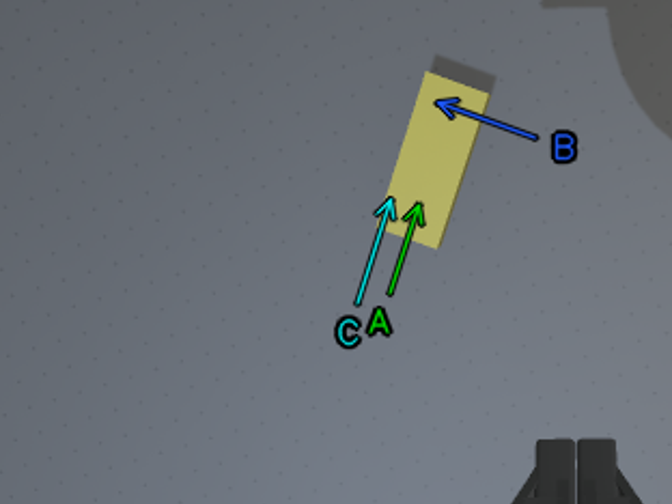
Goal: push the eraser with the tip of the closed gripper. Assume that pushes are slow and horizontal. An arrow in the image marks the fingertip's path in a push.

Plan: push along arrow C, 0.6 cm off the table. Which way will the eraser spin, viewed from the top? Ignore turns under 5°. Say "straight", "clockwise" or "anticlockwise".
clockwise
